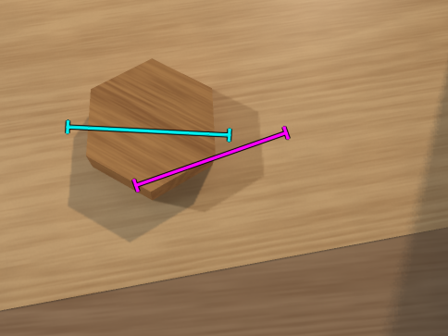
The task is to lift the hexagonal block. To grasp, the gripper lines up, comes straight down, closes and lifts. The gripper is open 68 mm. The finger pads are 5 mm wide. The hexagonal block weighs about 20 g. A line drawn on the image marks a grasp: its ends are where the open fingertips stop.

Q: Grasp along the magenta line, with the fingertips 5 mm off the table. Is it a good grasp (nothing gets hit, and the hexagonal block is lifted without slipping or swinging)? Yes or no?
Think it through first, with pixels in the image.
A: Open fingertips: [135, 185] and [286, 132]
Way in: a finger hits the hexagonal block at [131, 173].
Answer: No
